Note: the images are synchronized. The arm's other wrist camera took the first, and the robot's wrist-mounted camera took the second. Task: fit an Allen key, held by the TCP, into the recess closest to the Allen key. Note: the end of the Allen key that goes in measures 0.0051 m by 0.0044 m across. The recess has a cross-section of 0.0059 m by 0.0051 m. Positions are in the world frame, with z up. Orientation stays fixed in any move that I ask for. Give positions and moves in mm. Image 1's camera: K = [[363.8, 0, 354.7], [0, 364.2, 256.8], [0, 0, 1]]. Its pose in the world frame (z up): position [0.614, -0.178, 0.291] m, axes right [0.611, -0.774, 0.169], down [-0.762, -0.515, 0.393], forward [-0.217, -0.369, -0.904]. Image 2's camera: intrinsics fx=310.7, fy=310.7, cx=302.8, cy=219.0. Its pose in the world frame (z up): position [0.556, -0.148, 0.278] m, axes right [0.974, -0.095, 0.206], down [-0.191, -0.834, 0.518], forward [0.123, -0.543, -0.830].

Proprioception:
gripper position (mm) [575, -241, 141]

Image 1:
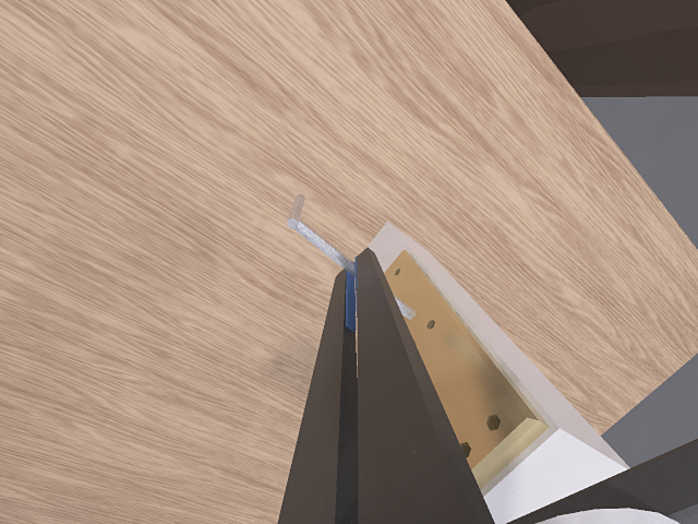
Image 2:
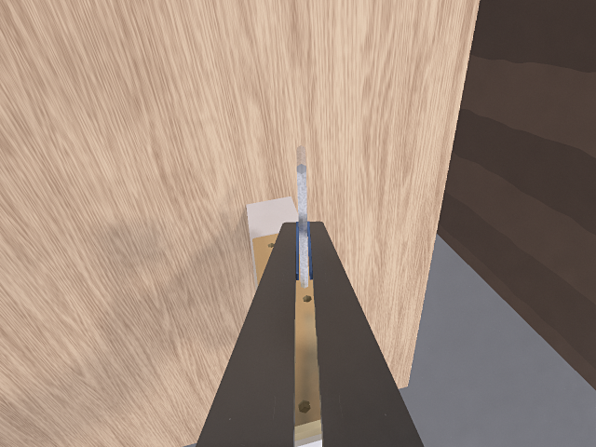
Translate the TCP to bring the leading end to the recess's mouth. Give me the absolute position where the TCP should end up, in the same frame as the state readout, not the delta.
[576, -254, 139]
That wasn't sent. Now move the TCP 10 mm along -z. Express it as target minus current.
[0, 0, -10]
